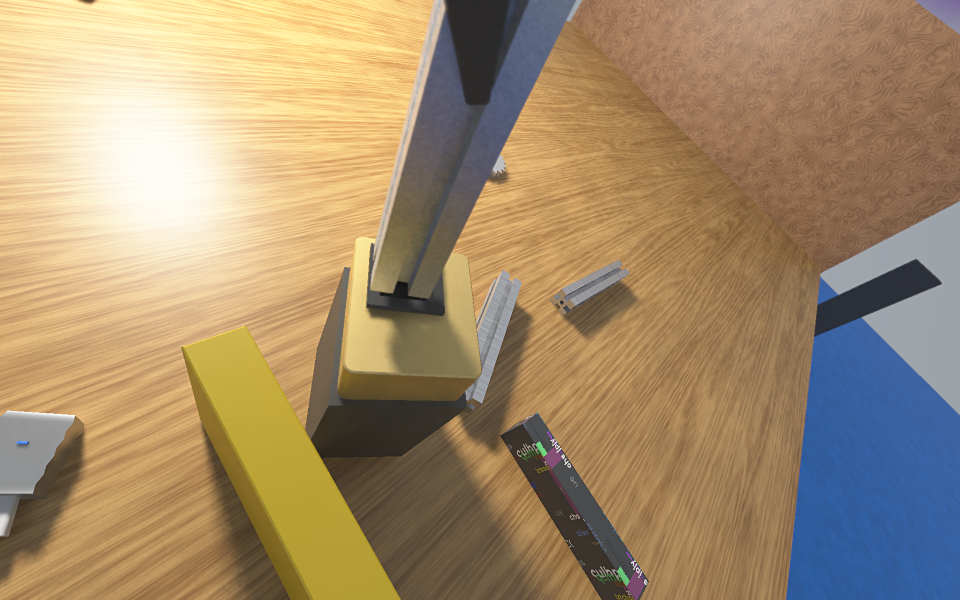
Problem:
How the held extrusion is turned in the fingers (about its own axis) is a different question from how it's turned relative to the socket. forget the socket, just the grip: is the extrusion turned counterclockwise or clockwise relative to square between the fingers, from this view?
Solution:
counterclockwise
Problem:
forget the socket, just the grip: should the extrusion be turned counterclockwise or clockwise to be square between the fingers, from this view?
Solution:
clockwise
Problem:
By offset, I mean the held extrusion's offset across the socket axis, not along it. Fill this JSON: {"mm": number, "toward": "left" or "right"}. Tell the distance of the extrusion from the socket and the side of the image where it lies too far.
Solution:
{"mm": 2.8, "toward": "left"}
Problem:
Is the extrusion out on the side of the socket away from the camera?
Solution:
No
